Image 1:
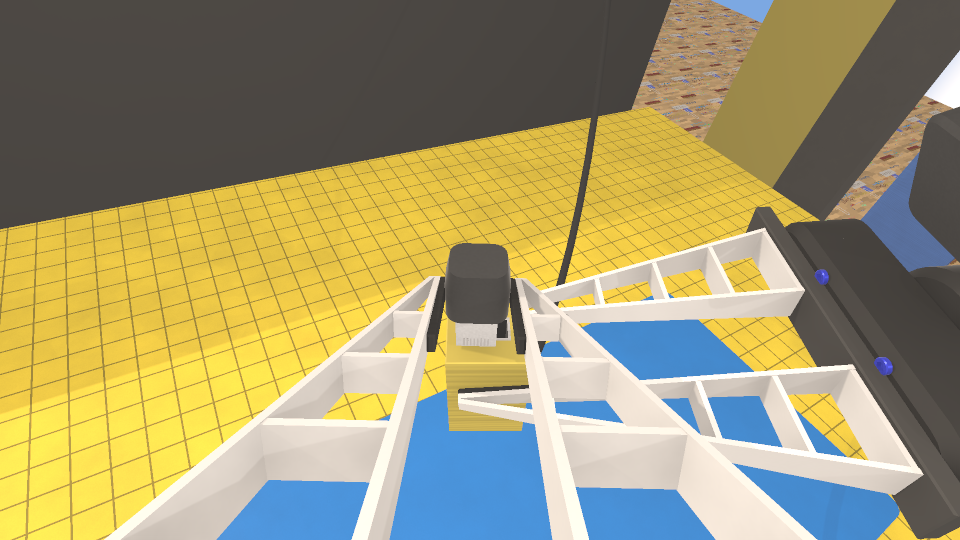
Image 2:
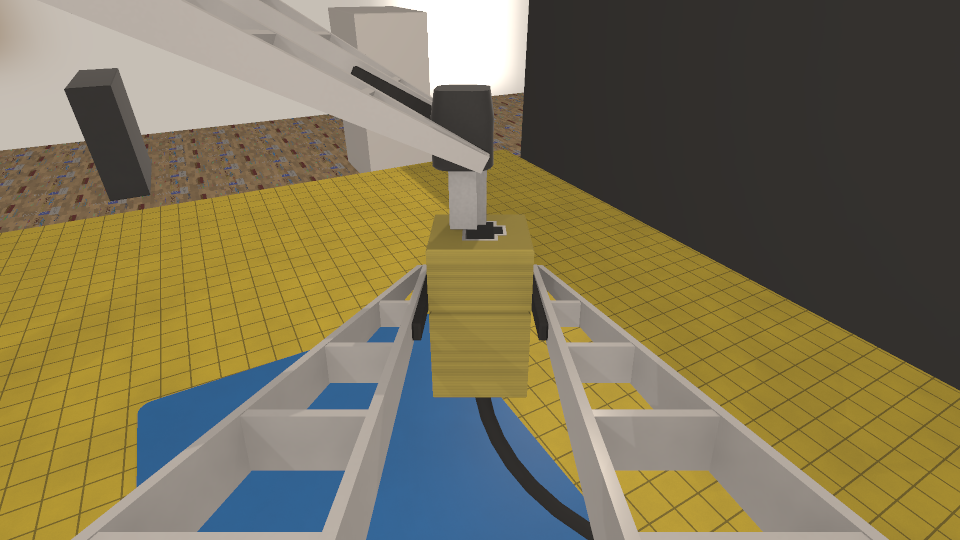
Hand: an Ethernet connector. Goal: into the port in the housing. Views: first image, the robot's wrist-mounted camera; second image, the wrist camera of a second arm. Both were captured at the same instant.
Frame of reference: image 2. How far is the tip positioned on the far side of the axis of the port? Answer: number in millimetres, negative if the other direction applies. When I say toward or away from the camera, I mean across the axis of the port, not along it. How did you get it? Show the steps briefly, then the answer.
Image 2: tip at (464, 221), port at (480, 230)
Image 1: tip at (476, 337), port at (487, 328)
Let g be the gap along the axis, d the offset away from image 2's camera, and s the offset to the right in image 2
s ≈ -3.8 mm
In image 2 it looks 2.2 mm out along the axis: 0.94 g + 0.35 d + 0.01 s = 2.2
In image 1 it looks -3.4 mm across the axis (right is positive): -1.0 d - 0.08 s = -3.4
Solving: g = 1.0 mm, d = 3.7 mm
=> 3.7
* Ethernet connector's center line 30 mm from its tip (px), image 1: (478, 266)
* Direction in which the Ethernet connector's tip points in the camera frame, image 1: [-0.03, 0.70, 0.71]
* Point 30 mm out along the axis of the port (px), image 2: (480, 103)
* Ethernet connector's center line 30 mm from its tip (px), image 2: (462, 97)
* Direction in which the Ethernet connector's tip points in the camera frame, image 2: [0.00, 0.90, 0.44]
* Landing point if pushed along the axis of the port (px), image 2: (464, 225)
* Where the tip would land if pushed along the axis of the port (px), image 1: (476, 339)
